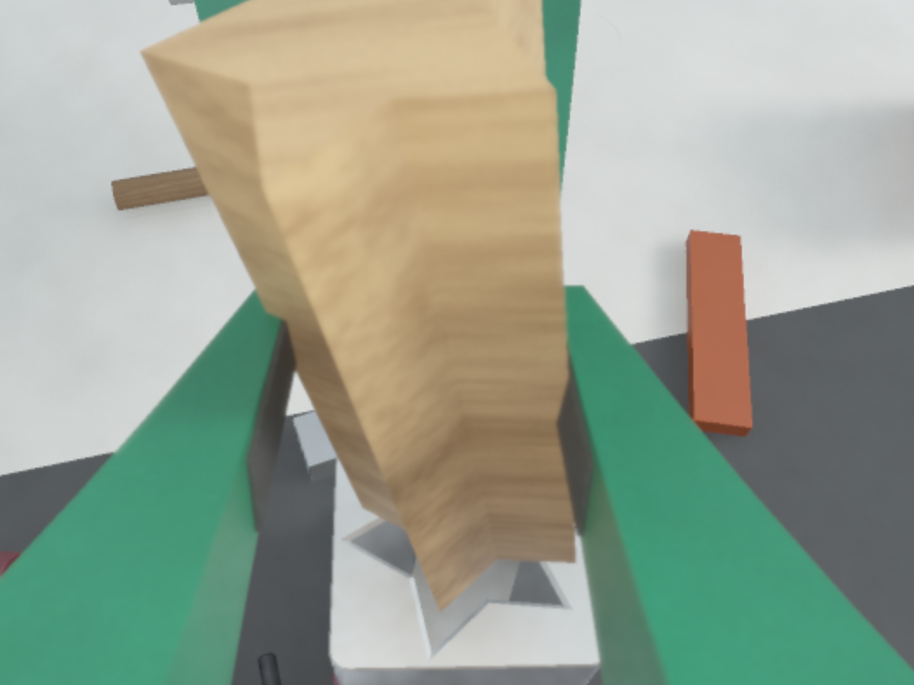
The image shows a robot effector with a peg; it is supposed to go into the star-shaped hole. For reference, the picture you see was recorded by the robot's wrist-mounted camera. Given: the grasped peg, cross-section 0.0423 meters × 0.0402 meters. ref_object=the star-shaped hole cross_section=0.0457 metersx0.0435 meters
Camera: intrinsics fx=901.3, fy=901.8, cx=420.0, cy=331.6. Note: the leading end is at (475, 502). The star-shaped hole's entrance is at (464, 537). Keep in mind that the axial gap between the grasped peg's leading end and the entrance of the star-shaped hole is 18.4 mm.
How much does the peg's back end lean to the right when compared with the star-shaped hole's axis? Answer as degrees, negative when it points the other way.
-10
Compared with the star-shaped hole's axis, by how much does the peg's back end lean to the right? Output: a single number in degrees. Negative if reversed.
-10
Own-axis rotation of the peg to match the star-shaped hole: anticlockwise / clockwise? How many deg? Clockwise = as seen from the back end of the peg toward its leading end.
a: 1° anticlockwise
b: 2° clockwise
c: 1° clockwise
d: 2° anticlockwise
d
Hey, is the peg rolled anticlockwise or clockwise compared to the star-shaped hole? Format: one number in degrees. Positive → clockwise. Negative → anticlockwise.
2
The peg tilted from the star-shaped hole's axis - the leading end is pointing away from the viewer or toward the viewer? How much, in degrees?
toward, 1°
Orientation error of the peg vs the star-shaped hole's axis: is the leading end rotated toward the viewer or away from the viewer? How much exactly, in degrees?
toward, 1°
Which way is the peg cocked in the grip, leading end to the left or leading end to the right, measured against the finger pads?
right
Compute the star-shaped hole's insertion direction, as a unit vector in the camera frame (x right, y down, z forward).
[-0.01, 0.55, 0.84]
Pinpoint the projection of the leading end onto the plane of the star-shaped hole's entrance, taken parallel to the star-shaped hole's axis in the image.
(470, 536)
